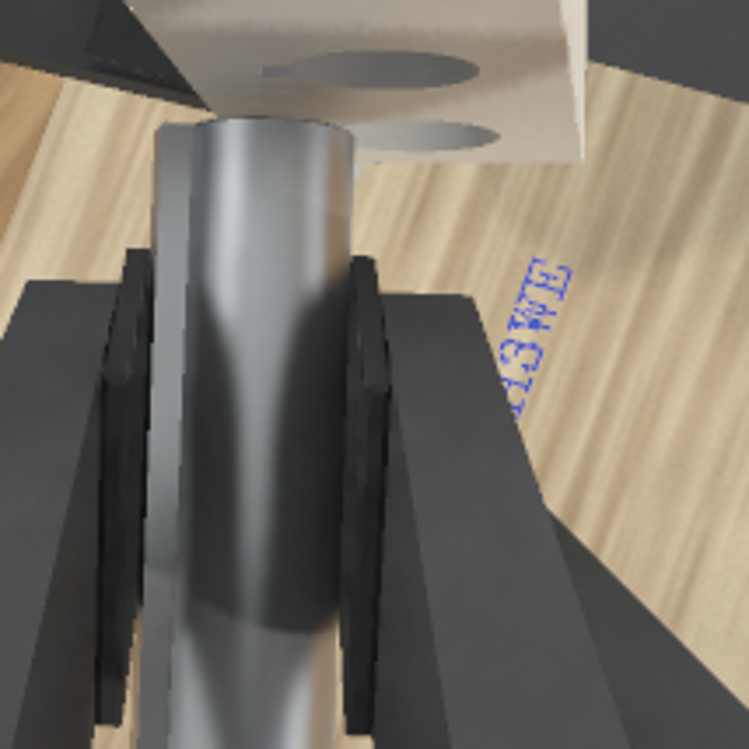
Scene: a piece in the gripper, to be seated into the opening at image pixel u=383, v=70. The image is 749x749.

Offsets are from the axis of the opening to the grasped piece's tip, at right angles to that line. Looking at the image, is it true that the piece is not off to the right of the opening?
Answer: Yes
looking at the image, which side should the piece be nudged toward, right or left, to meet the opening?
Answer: right
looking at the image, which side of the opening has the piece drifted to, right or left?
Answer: left
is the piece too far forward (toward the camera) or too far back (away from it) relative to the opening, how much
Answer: too far back, 9.7 mm
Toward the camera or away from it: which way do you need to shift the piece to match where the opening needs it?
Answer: Toward
